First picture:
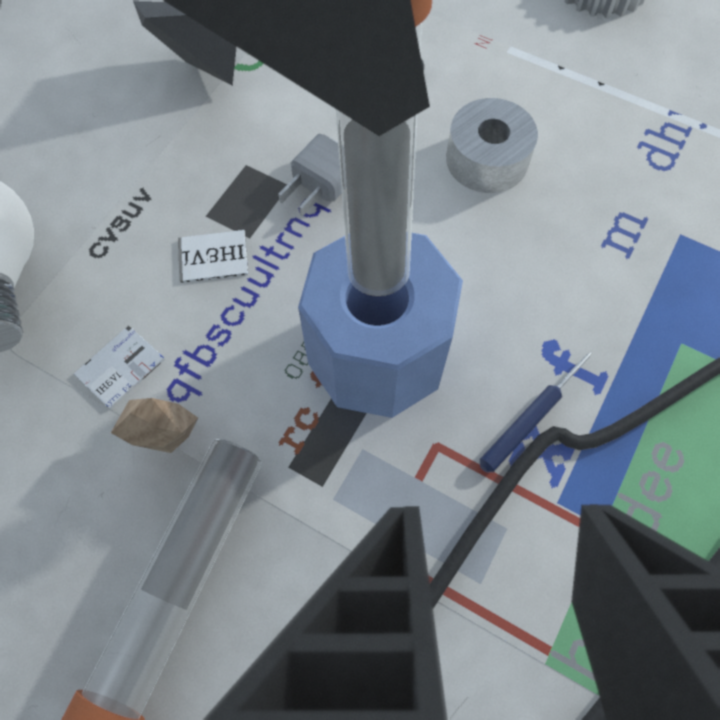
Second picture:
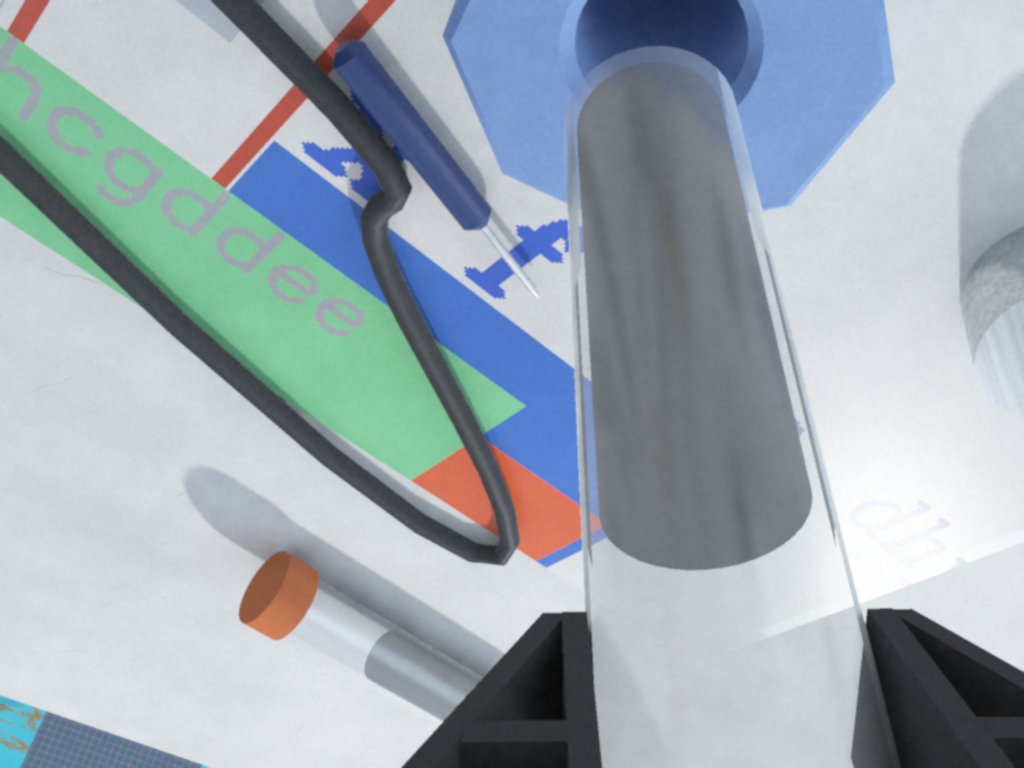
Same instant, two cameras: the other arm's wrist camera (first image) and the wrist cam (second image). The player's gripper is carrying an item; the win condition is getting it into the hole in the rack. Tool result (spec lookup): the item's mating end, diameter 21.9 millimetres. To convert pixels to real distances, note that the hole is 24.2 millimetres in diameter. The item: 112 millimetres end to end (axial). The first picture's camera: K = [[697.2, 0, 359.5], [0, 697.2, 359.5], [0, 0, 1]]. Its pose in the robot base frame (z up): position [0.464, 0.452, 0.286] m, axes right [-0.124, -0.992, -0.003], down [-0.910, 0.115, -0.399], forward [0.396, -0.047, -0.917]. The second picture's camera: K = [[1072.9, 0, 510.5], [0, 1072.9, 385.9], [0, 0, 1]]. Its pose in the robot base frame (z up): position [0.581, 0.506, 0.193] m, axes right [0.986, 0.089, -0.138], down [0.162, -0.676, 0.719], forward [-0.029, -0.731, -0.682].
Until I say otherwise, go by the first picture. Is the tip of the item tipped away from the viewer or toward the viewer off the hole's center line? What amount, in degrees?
toward, 7 degrees
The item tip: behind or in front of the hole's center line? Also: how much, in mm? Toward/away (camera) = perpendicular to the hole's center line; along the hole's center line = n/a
in front, 0.6 mm
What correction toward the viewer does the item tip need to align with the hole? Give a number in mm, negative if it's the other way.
-0.6
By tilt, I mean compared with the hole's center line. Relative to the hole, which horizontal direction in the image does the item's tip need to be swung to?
Left
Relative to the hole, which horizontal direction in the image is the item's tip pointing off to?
Right
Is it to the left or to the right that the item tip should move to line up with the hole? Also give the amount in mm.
left, 0.2 mm
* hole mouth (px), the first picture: [377, 294]
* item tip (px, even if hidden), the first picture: [378, 272]
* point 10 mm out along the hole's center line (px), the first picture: [377, 281]
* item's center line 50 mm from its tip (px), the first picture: [377, 166]
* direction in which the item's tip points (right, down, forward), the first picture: [0.03, 0.51, 0.86]
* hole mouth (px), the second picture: [659, 51]
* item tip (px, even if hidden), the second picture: [649, 120]
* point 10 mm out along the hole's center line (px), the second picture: [656, 90]
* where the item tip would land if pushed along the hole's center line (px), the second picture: [655, 51]
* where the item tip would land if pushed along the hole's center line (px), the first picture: [377, 296]
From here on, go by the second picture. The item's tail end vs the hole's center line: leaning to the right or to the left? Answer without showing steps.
right
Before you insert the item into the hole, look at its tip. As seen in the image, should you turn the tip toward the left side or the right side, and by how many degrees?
The right side, 7 degrees
